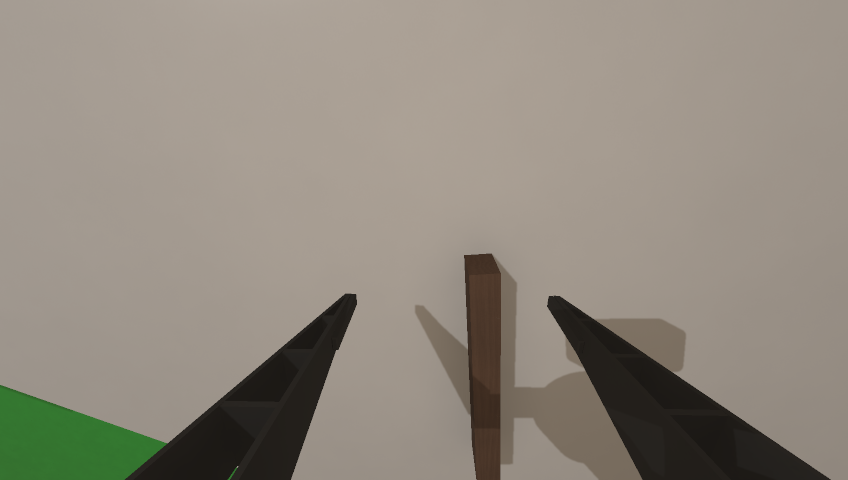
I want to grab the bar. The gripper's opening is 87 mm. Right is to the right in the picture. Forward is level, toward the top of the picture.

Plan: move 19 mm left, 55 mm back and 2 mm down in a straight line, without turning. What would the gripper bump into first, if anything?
Nothing
